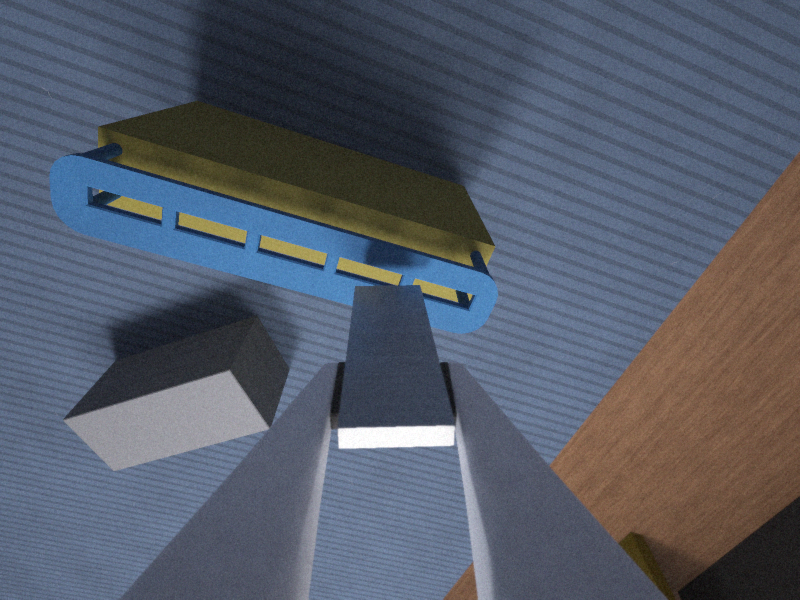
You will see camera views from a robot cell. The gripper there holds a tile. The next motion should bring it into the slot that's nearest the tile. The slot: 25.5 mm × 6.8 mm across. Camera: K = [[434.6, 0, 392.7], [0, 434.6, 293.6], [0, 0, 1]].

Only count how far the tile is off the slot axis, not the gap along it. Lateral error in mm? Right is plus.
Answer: 7.4 mm

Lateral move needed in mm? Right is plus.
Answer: -7.4 mm

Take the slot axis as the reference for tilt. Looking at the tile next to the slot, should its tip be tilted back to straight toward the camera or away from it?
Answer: Its tip should be tilted back toward the camera.

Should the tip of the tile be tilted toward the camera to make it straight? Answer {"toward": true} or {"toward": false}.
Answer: {"toward": true}

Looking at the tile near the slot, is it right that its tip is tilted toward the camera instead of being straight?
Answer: No

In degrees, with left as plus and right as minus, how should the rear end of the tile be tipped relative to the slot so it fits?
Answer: +1.5°

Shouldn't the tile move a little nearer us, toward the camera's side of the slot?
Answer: Yes

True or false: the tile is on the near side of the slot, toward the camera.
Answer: False

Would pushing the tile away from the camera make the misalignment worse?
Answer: Yes

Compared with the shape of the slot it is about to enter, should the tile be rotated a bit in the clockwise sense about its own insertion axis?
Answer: Yes
